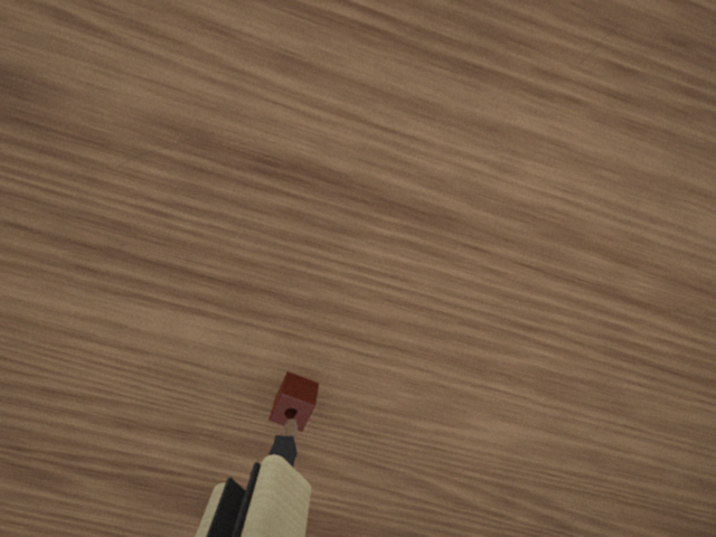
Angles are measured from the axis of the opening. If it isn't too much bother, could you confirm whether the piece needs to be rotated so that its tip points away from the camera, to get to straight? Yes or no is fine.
Yes

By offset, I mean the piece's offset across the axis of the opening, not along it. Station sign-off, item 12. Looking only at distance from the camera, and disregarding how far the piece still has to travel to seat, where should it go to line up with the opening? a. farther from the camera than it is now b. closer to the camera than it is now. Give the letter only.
a

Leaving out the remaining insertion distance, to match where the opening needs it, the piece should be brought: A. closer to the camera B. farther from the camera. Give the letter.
B

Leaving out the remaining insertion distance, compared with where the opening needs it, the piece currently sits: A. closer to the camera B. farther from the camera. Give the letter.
A

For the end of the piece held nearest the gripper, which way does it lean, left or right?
left

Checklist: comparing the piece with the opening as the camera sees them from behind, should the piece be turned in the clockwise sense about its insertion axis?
Yes

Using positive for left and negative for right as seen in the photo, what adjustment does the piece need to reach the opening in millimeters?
+1 mm

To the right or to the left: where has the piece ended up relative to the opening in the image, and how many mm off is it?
To the right, 1 mm
